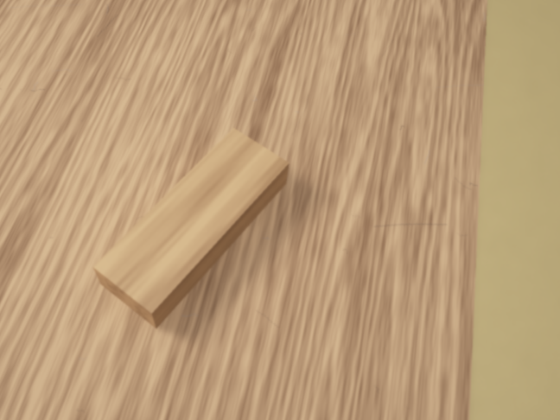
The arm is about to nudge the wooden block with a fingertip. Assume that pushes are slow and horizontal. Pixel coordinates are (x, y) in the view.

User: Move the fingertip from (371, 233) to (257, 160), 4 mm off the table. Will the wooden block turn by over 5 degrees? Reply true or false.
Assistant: true
